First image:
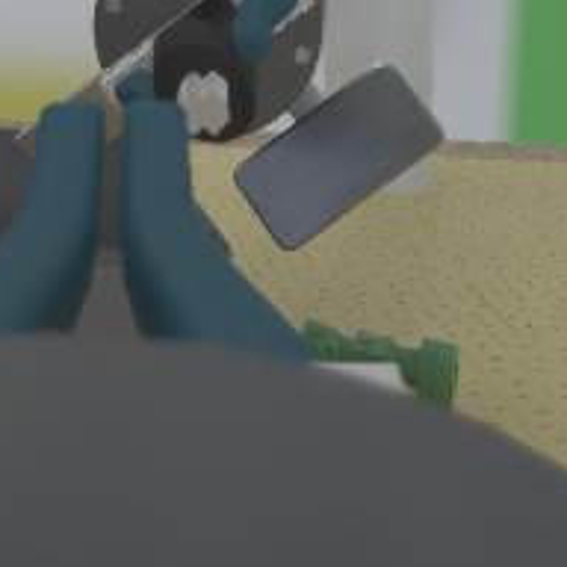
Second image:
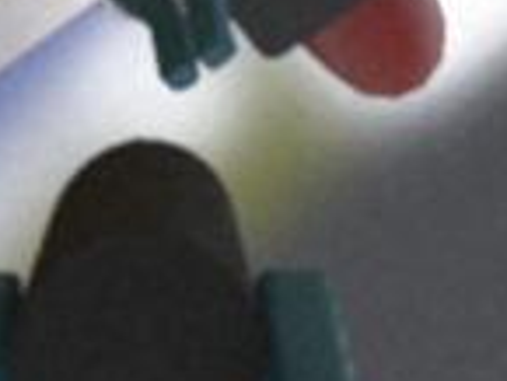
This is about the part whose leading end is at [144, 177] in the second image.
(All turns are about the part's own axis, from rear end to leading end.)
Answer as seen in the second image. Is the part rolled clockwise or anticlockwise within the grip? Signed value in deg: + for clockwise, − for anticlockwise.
10
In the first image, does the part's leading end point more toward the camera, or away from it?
Toward
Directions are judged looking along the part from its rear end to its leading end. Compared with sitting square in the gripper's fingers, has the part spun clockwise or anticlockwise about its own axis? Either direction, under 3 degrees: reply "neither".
Clockwise
